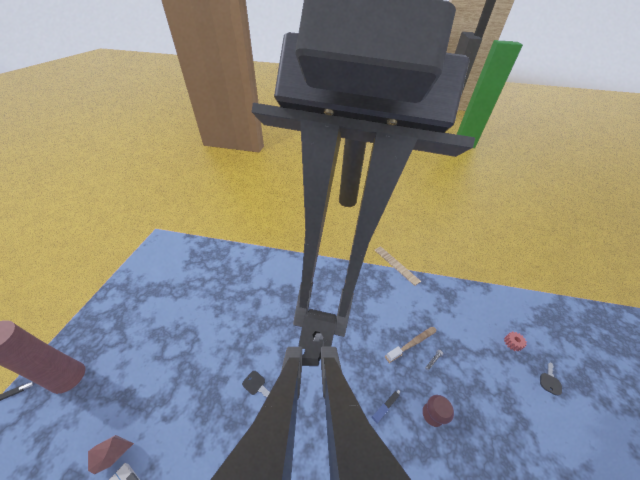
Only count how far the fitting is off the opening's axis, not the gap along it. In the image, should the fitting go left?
Yes
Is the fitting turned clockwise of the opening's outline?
No.
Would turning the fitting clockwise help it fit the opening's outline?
Yes.
